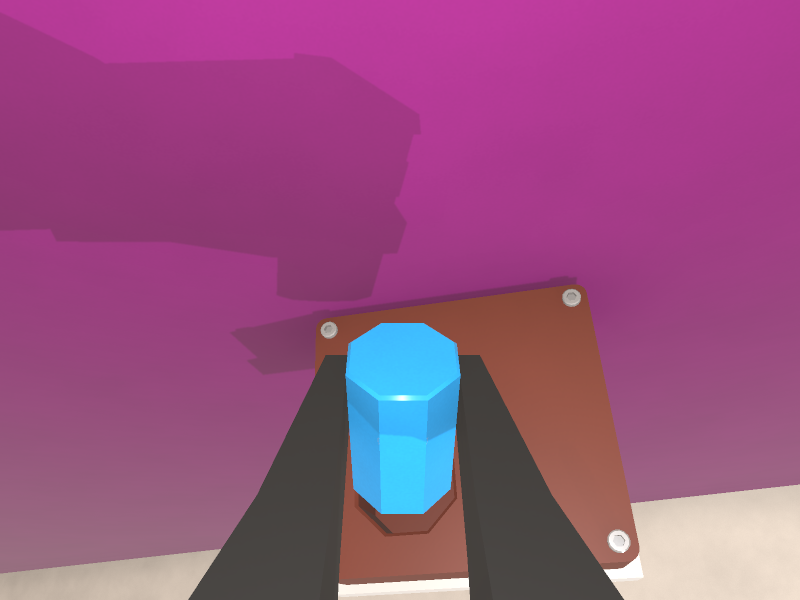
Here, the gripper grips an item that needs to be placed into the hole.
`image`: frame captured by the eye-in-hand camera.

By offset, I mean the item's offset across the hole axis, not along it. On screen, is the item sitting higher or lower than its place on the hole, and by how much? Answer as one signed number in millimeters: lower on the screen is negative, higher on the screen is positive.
-1.1 mm

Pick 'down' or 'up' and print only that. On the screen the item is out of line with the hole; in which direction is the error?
down

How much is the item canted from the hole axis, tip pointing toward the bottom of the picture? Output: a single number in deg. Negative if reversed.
24.8

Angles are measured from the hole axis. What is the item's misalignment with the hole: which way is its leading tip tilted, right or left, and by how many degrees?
Left, 11.4 degrees

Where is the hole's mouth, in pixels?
[404, 480]

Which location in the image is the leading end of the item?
[401, 473]

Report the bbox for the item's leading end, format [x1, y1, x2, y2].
[356, 438, 447, 513]

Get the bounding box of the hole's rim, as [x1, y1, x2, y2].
[357, 431, 453, 532]

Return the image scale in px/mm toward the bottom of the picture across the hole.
3.1

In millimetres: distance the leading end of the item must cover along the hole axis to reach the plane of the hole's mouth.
15.4 mm

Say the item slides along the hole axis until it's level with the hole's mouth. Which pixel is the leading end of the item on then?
[411, 483]
